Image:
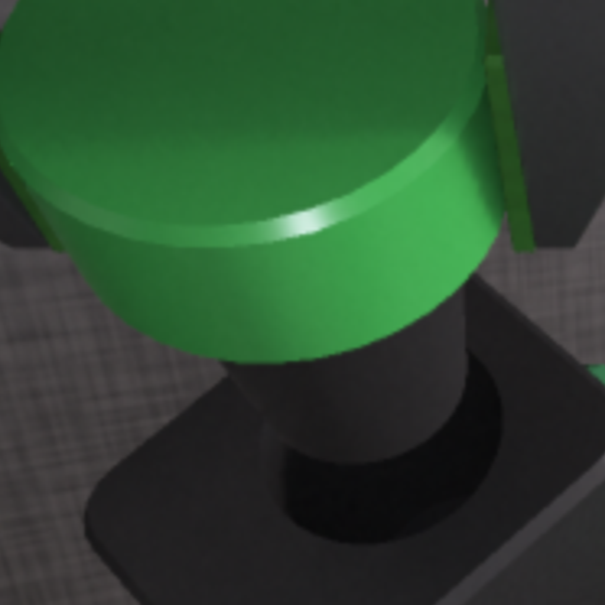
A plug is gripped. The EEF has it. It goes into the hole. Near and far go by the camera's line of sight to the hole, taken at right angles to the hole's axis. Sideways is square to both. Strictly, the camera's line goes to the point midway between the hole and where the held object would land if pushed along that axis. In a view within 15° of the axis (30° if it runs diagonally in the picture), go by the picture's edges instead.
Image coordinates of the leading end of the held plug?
(361, 374)
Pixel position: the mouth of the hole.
(380, 432)
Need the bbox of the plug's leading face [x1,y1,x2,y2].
[255, 291, 466, 463]
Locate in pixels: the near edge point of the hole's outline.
(434, 525)
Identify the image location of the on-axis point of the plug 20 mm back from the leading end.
(310, 236)
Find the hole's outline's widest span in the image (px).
251
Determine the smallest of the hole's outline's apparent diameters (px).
206
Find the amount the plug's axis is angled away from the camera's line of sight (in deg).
40
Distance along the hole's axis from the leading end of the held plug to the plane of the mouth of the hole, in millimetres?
7.6 mm
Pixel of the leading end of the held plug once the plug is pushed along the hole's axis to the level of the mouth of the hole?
(384, 414)
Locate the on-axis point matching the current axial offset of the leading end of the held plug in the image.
(357, 393)
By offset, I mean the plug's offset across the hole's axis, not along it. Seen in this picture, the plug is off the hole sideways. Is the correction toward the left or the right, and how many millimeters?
Toward the left, 1.4 mm
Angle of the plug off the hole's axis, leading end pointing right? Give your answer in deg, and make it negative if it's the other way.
-7
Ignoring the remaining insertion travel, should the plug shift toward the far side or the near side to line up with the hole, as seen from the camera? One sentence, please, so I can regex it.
It should shift toward the near side.
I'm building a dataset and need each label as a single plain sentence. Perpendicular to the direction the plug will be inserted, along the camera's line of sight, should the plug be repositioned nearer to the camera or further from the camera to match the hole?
It should be repositioned nearer to the camera.
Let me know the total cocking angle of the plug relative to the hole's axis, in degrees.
7
